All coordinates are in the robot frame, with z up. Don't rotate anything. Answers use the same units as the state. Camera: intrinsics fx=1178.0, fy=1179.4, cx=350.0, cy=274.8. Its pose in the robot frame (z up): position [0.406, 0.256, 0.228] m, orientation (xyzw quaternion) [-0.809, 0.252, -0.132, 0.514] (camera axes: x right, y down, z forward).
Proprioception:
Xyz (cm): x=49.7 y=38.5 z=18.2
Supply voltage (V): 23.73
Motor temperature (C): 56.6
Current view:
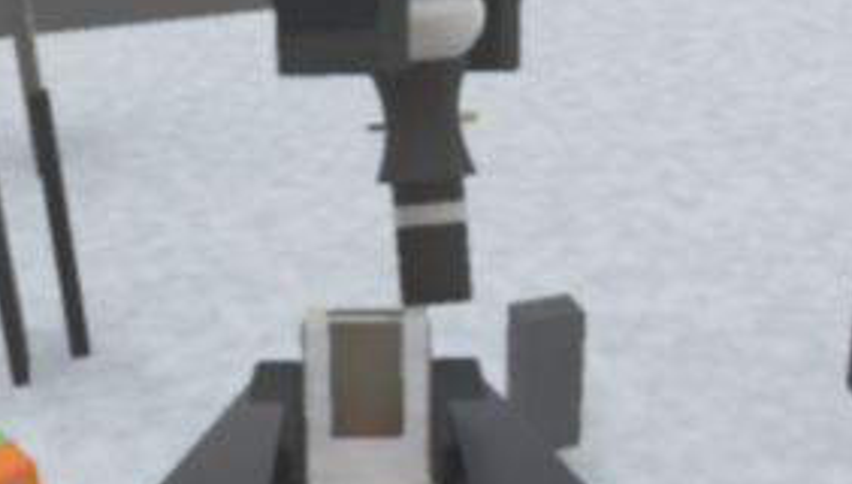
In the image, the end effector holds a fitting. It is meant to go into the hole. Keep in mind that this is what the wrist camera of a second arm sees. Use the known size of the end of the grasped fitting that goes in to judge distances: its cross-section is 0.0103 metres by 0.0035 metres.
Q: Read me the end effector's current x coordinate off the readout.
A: 49.7 cm
